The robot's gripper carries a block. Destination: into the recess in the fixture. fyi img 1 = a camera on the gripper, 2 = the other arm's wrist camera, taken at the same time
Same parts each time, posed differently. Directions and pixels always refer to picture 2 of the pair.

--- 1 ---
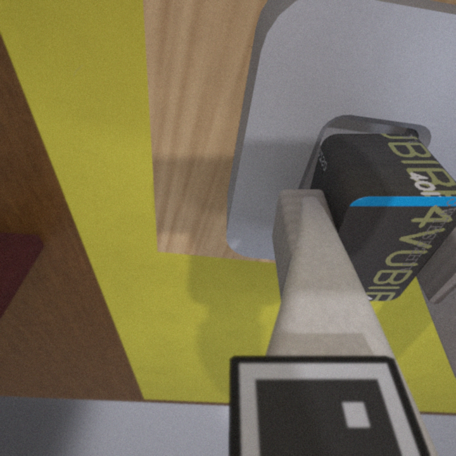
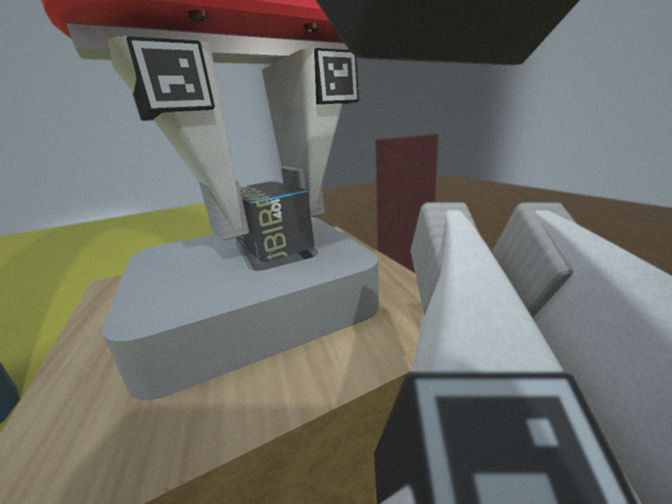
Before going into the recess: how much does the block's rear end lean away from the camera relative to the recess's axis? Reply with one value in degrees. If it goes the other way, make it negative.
0
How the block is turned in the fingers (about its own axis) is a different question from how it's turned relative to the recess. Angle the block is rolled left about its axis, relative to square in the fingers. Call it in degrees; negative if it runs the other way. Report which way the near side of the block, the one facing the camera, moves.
0
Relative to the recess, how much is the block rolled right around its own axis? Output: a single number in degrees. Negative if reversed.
8
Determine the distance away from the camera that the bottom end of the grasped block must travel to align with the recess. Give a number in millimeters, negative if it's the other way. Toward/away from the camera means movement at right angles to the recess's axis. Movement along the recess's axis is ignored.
0.1
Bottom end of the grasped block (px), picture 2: [273, 242]
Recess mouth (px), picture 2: [274, 246]
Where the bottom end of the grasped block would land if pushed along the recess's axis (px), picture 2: [274, 246]
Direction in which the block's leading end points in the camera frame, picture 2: [0.08, 0.93, 0.37]

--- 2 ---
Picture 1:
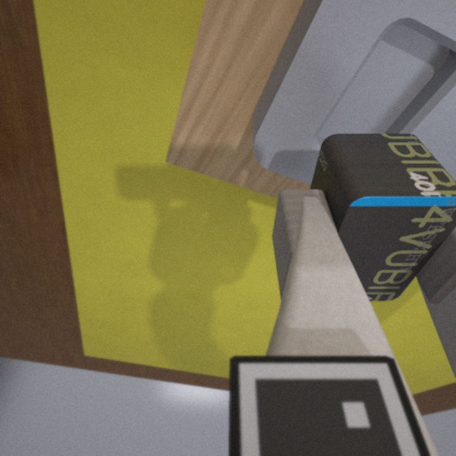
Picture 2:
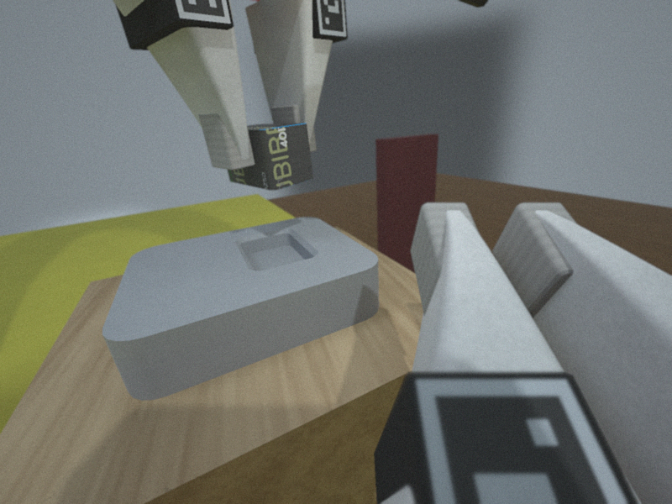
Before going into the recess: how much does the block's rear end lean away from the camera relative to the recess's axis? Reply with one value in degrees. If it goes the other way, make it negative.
-3
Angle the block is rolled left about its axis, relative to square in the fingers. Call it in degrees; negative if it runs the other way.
0
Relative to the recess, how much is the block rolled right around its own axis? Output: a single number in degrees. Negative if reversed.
20
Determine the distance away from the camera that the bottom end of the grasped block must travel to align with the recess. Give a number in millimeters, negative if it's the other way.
-17.4
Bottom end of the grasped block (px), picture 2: [270, 179]
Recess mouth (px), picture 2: [274, 246]
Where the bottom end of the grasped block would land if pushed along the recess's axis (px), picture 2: [278, 232]
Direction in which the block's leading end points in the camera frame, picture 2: [0.08, 0.90, 0.43]

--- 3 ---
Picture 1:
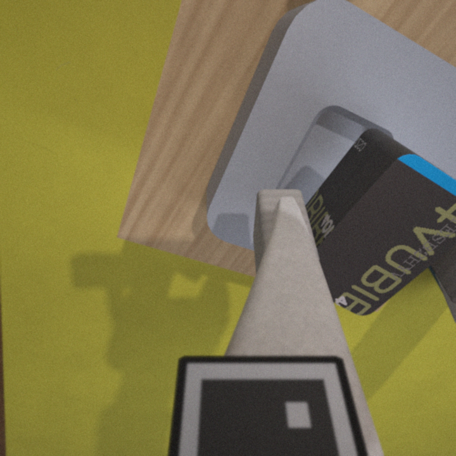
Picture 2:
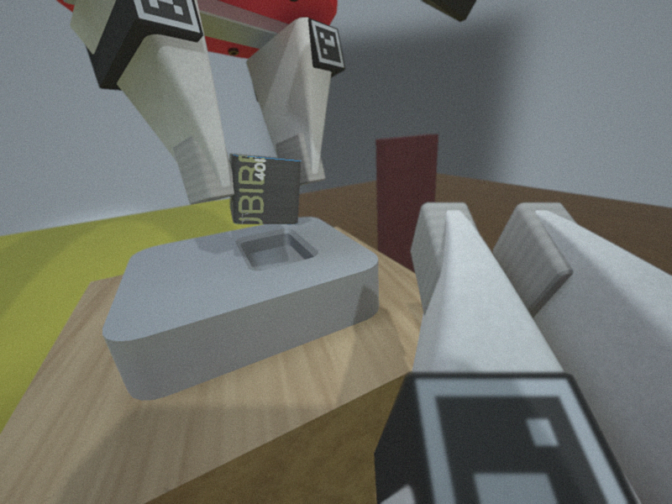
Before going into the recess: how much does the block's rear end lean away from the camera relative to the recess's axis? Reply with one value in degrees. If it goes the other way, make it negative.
4
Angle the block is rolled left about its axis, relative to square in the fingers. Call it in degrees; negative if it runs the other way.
29
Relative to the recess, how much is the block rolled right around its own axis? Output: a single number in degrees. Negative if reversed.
-5
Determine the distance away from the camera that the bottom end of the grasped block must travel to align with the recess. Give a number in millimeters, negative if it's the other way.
1.7
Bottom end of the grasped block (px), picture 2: [261, 214]
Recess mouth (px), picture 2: [274, 246]
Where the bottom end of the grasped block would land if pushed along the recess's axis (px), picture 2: [267, 248]
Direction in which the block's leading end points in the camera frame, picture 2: [-0.09, 0.96, 0.26]

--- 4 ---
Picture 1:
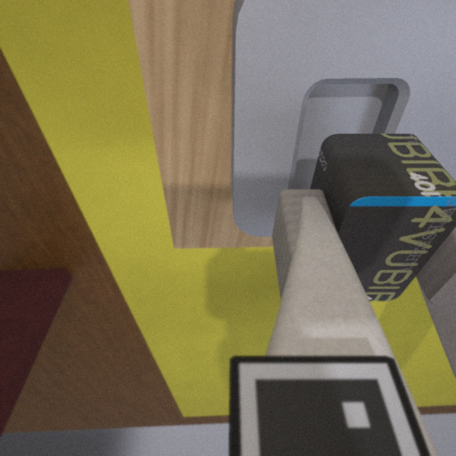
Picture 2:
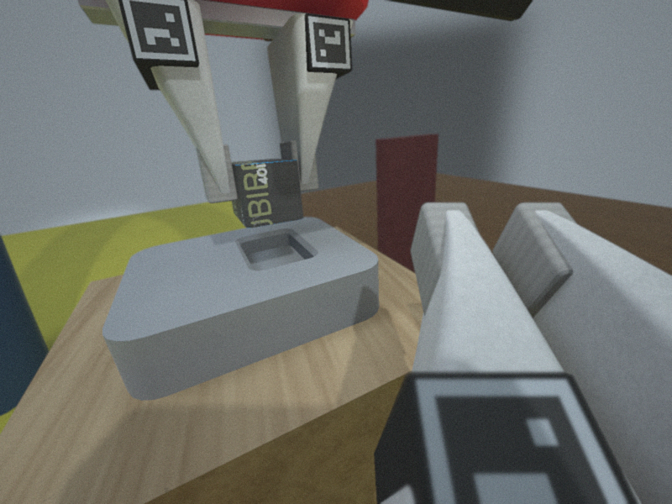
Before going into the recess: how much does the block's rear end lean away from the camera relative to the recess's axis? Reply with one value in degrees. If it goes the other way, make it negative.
4
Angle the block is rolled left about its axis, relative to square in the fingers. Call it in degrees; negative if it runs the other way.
0
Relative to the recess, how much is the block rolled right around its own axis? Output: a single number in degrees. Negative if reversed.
0
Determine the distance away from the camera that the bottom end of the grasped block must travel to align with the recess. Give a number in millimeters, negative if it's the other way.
-5.5
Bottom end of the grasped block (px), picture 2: [266, 215]
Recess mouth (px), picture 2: [274, 246]
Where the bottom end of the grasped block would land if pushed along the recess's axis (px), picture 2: [270, 242]
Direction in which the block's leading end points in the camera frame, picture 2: [0.06, 0.95, 0.31]

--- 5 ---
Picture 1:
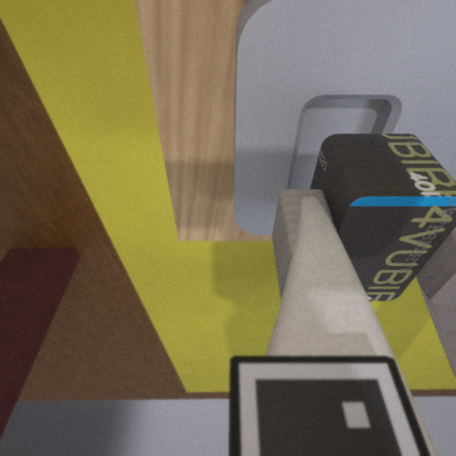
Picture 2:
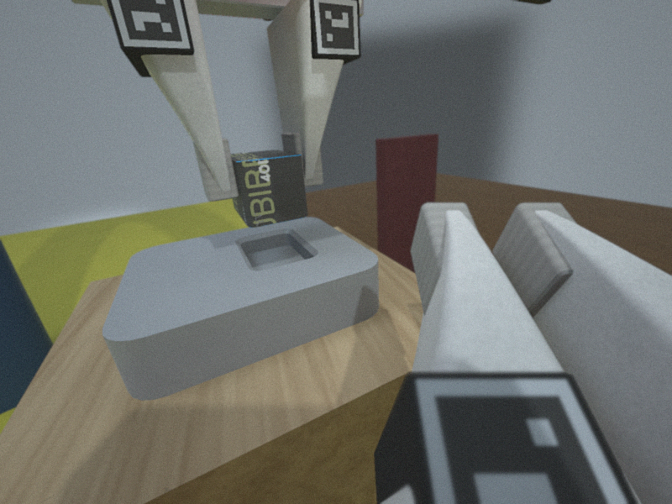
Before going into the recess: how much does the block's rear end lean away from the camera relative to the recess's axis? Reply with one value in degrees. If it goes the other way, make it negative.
0
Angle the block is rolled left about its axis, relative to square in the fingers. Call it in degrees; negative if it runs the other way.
0
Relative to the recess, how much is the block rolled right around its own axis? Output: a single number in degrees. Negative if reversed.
0
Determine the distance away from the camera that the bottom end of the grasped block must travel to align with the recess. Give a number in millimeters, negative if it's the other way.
0.0
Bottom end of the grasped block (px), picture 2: [268, 211]
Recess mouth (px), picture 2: [274, 246]
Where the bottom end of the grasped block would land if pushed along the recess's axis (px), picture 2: [274, 246]
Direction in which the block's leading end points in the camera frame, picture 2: [0.06, 0.93, 0.37]
